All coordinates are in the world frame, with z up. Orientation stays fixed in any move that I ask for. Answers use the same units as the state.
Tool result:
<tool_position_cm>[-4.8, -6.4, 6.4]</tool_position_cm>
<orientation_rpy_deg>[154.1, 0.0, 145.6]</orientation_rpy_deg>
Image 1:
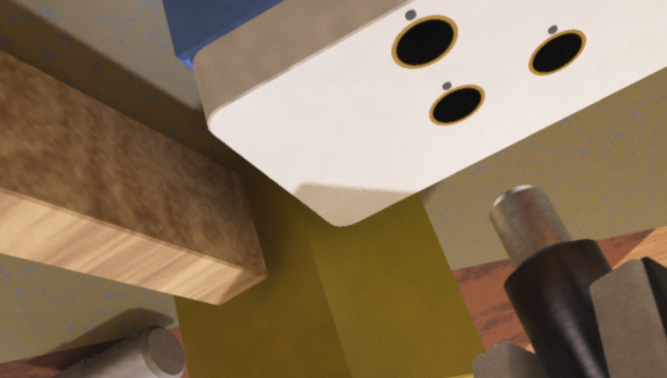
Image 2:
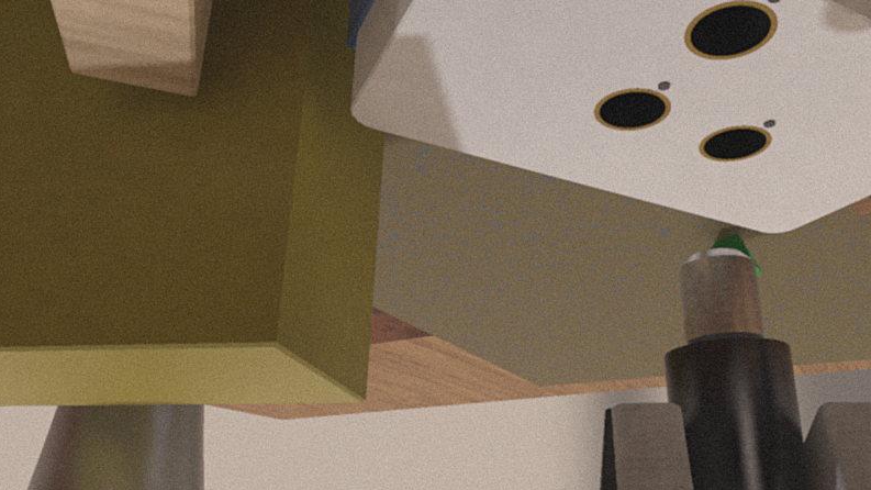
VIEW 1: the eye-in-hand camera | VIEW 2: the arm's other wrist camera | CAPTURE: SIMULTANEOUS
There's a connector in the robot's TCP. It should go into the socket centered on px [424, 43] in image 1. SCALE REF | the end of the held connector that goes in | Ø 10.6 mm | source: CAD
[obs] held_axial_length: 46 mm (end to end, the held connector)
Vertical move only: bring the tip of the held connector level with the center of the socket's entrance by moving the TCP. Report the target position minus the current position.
[0.0, 0.0, -3.2]
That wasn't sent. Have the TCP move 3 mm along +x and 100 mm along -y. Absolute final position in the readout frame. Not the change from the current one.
[-4.5, -16.4, 6.4]
